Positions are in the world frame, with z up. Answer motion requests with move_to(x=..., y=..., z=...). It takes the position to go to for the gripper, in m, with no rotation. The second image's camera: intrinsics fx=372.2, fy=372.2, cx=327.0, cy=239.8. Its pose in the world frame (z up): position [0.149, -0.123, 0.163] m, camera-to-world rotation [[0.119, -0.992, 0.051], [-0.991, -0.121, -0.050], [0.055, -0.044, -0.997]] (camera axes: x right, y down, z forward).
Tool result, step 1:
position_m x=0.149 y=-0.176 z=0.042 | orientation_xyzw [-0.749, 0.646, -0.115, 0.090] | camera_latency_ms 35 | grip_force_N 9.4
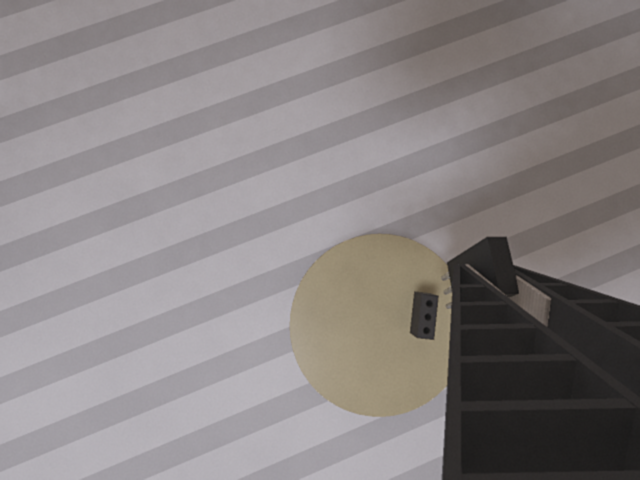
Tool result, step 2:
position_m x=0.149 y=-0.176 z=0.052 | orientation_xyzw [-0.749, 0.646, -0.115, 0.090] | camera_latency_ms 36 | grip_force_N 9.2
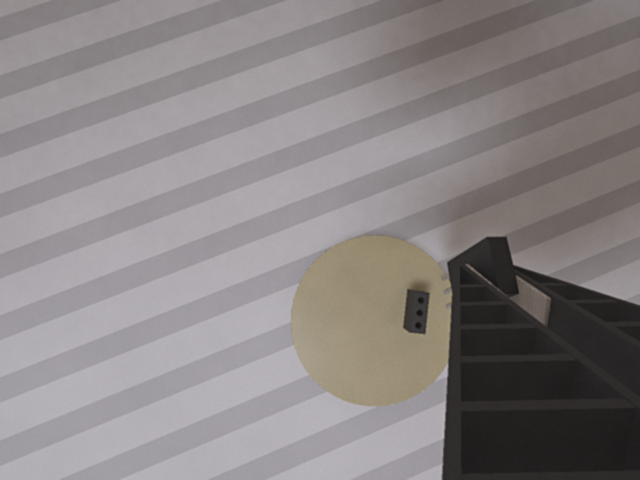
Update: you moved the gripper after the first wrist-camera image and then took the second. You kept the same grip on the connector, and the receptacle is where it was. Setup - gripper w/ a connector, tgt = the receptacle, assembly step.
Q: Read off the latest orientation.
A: [-0.749, 0.646, -0.115, 0.090]
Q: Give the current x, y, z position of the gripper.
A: x=0.149 y=-0.176 z=0.052
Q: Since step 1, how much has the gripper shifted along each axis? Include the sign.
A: x=0.000 y=0.000 z=0.010
